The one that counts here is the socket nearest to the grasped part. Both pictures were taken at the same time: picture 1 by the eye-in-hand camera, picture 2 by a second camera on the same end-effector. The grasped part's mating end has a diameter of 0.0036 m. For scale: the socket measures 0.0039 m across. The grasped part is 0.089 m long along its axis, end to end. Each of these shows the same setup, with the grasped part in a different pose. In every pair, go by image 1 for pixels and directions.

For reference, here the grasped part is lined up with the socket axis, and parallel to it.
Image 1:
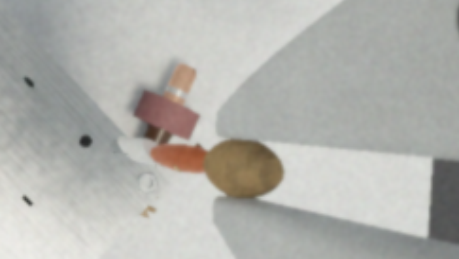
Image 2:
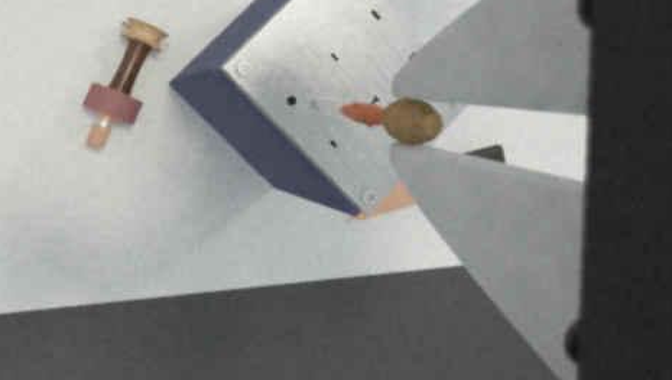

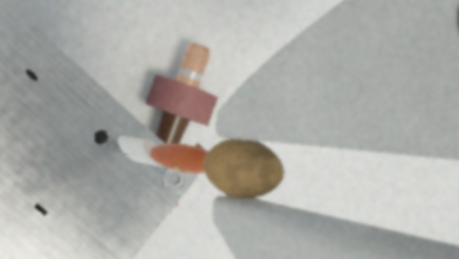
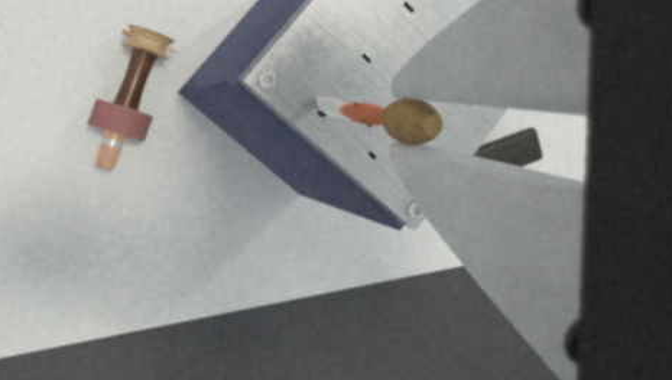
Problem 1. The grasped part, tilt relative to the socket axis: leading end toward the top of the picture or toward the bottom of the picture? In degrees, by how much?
Up, 1 deg

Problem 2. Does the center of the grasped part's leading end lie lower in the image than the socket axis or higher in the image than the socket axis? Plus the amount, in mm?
Lower, 2.0 mm

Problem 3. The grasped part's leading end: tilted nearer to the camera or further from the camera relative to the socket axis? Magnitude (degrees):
0 deg

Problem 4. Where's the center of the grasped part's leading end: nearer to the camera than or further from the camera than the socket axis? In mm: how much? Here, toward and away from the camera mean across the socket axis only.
Further, 3.7 mm

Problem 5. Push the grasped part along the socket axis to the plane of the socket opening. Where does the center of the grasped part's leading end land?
(114, 146)

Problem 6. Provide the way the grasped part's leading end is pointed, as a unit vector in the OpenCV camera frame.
[-0.30, -0.01, 0.95]
